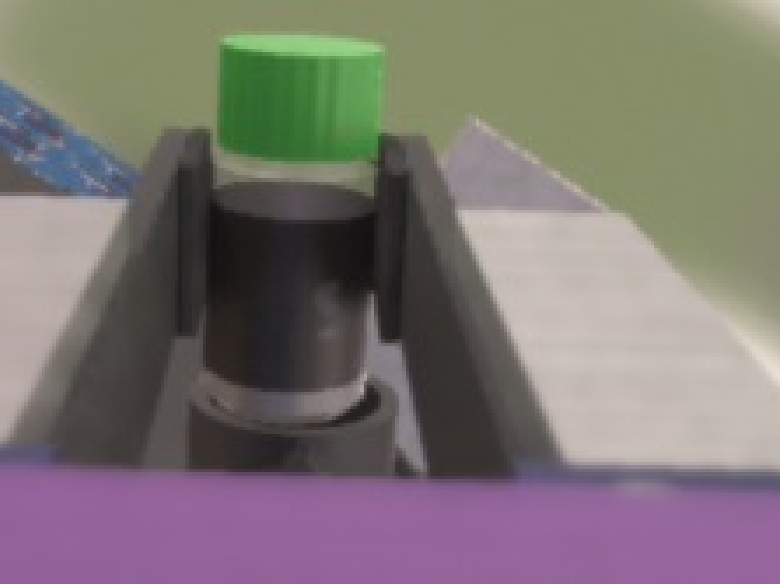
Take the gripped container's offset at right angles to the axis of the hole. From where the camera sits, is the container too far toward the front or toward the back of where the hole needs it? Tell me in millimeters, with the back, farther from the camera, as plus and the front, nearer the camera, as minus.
-14.2 mm
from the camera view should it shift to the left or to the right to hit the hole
to the right
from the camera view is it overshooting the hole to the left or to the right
to the left
